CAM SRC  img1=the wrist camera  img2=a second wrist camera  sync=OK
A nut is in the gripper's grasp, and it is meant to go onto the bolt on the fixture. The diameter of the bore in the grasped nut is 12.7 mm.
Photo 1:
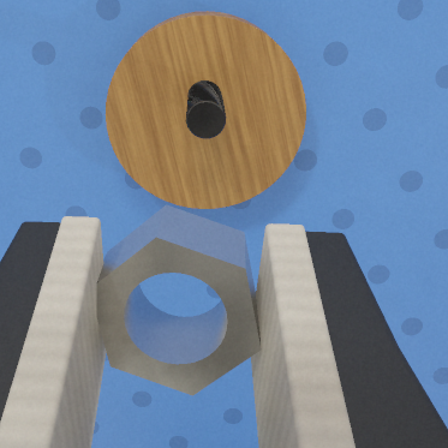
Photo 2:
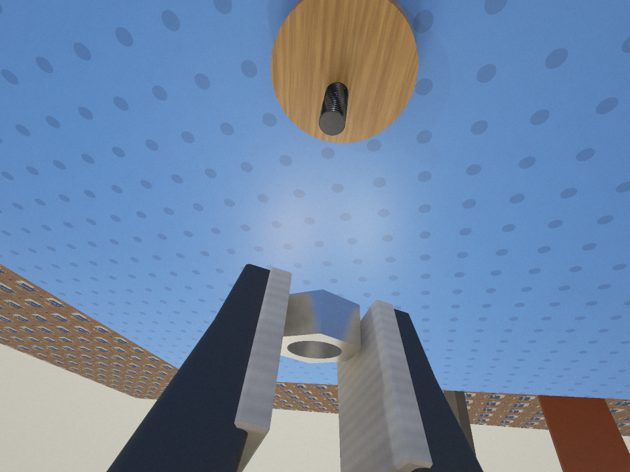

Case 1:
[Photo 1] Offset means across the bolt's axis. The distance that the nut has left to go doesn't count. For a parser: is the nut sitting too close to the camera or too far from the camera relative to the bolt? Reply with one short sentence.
It is too close to the camera.
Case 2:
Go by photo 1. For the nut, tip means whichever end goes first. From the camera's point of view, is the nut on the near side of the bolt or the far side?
The near side.
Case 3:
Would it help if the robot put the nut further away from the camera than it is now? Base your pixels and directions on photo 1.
Yes
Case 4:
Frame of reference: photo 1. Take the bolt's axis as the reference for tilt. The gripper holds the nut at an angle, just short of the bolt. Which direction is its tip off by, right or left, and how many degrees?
Right, 4 degrees
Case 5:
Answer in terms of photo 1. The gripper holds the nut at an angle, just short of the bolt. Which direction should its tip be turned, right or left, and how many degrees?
Left, 4 degrees
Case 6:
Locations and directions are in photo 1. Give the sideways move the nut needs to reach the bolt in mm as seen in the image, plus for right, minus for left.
+4.4 mm
